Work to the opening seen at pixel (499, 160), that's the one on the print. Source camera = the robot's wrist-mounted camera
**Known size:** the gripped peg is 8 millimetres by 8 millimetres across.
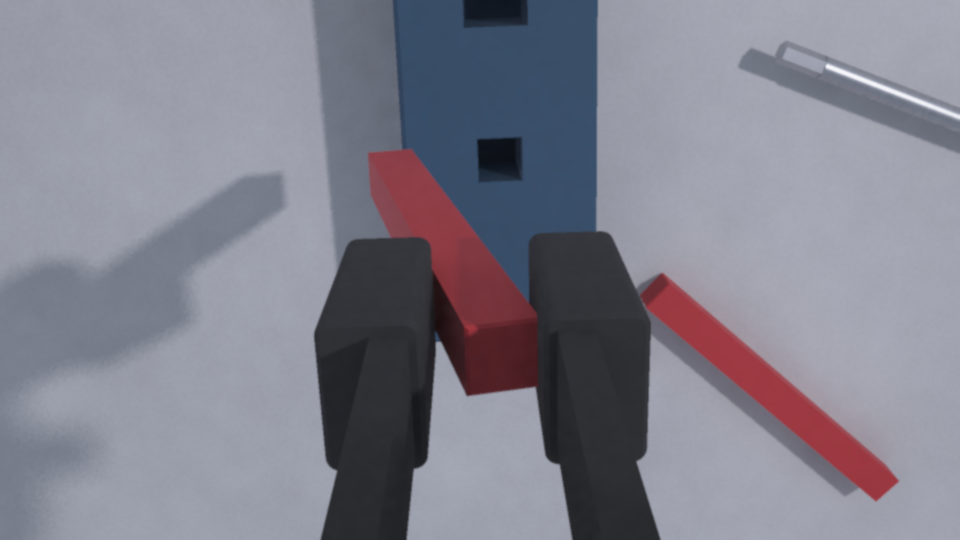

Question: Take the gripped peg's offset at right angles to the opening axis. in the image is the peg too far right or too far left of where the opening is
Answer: too far left
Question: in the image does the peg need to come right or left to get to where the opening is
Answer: right
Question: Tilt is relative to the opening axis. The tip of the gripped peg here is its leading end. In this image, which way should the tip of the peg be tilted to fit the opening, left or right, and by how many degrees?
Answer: Right, 11 degrees
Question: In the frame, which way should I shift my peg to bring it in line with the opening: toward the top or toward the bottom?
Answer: bottom
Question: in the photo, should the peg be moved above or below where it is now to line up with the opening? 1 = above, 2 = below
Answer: 2
